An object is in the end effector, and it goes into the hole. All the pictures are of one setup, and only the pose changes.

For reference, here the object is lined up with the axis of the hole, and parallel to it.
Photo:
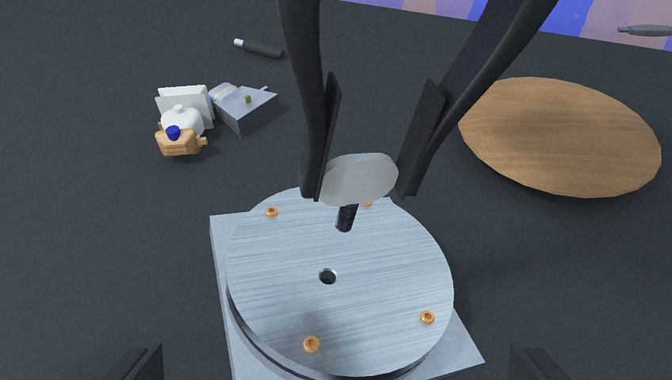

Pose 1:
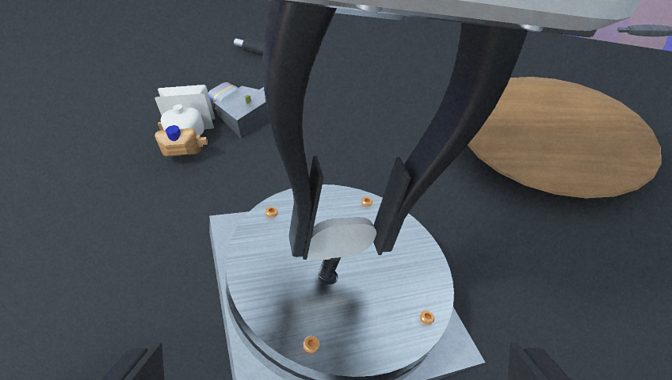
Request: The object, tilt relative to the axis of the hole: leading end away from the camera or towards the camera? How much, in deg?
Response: towards, 2°
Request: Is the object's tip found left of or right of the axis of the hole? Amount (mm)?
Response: left, 1 mm
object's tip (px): (325, 274)
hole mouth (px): (328, 276)

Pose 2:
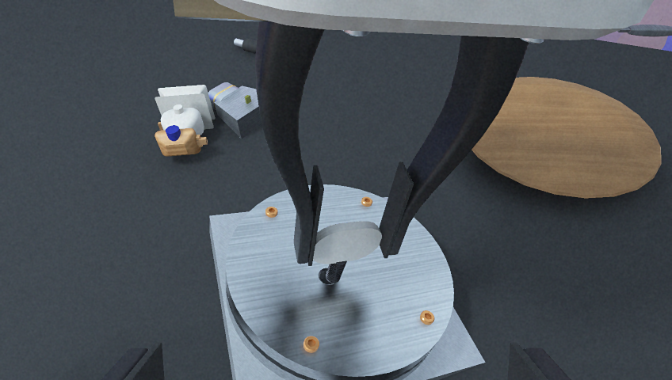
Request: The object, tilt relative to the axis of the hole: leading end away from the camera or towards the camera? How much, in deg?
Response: away, 1°
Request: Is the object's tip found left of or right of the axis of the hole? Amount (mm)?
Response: right, 2 mm
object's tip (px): (332, 277)
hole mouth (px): (328, 276)

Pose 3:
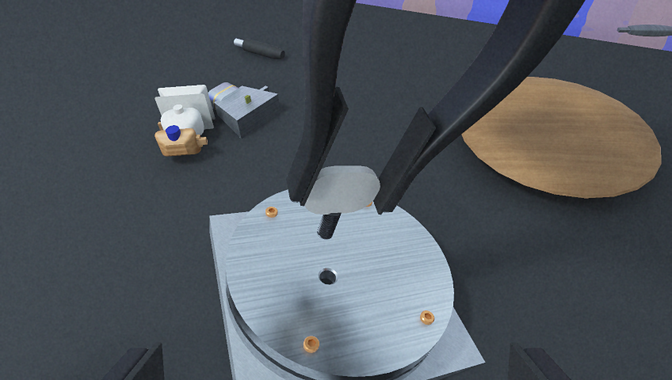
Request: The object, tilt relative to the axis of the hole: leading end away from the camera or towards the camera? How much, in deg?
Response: towards, 2°
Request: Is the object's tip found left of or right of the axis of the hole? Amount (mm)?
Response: left, 6 mm
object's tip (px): (324, 233)
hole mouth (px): (328, 276)

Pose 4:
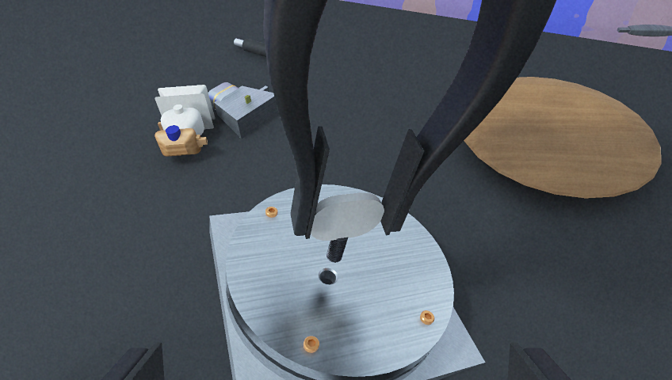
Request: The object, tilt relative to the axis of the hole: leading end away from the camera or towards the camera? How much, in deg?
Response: 0°
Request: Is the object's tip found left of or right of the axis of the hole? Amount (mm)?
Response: 0 mm
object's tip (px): (334, 256)
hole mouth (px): (328, 276)

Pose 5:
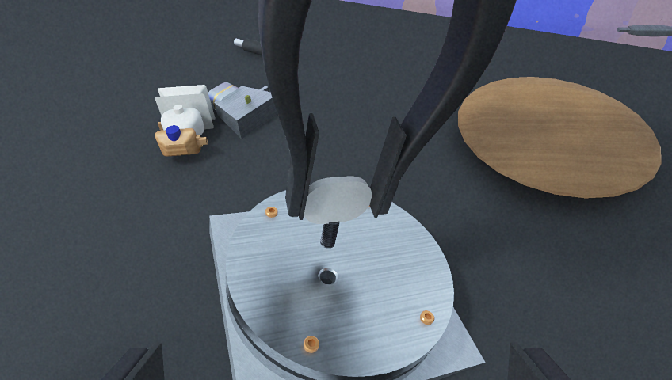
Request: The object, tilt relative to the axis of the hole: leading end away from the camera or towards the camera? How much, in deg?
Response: towards, 6°
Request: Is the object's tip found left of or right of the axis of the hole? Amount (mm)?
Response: left, 4 mm
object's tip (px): (327, 243)
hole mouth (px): (328, 276)

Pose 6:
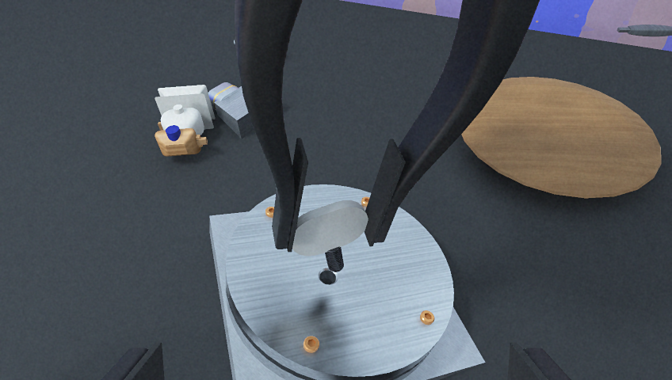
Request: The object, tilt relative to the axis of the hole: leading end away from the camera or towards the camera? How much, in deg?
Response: away, 7°
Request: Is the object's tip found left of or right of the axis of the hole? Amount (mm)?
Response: right, 2 mm
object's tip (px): (336, 265)
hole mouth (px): (328, 276)

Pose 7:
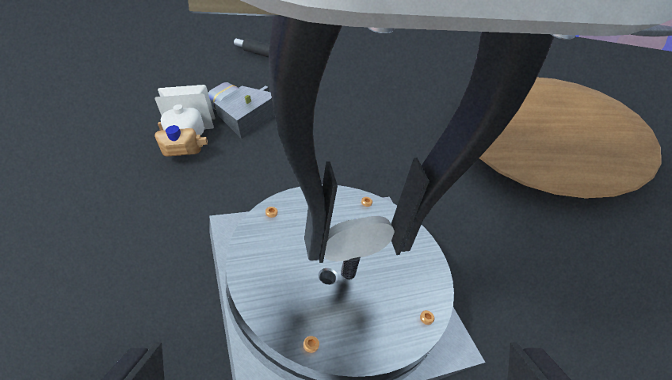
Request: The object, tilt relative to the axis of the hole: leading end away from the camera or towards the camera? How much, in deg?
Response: away, 3°
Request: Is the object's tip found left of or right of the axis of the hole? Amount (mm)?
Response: right, 7 mm
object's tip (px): (347, 273)
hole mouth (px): (328, 276)
